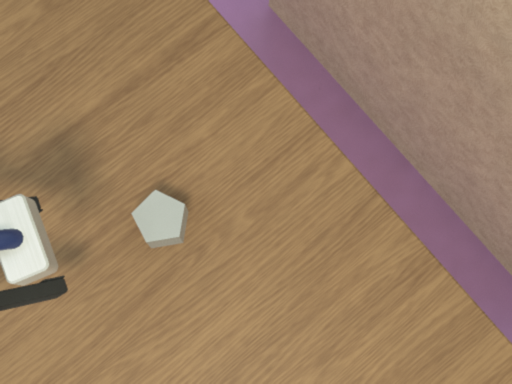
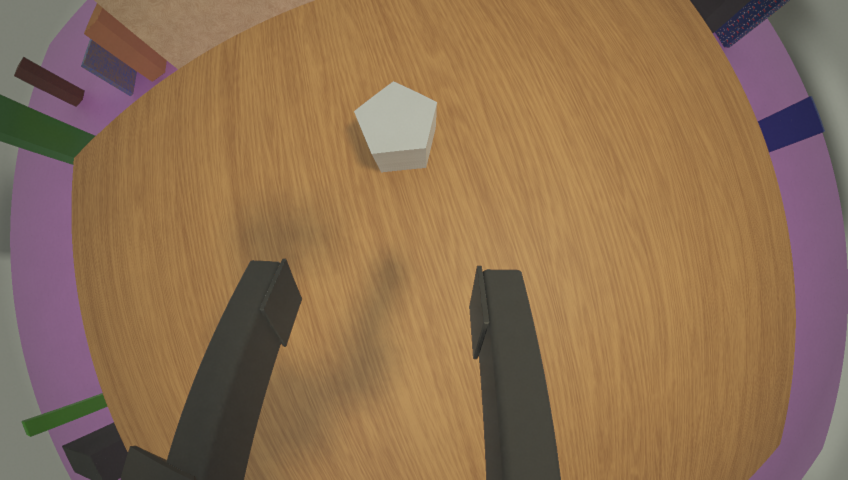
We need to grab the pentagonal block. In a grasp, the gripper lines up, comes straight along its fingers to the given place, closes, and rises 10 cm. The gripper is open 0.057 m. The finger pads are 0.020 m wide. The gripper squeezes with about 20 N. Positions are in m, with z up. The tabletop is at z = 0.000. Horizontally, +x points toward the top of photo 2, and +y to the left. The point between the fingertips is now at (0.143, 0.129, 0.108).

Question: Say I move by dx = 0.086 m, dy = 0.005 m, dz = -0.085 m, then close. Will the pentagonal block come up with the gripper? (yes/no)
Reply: yes

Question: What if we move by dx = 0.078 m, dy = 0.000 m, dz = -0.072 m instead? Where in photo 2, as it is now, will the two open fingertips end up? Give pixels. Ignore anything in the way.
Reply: (353, 137) and (451, 138)

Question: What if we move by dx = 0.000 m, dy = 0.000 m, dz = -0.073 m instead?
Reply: (349, 273) and (453, 276)
